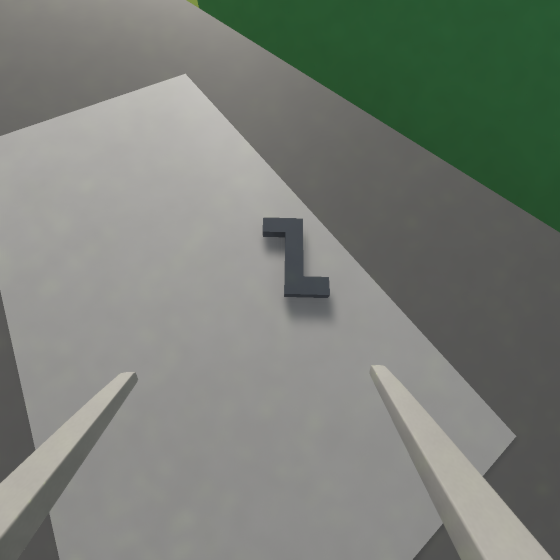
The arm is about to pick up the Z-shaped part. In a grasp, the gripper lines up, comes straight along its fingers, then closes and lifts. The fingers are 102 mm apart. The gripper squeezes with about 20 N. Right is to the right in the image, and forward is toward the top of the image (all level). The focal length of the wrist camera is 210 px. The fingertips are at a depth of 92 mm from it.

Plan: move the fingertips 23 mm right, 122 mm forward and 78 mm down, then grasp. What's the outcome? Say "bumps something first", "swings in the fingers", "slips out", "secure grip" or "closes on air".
closes on air

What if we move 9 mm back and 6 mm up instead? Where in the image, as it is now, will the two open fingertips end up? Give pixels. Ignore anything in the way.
(122, 401) and (379, 393)

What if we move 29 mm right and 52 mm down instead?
(229, 371) and (380, 367)
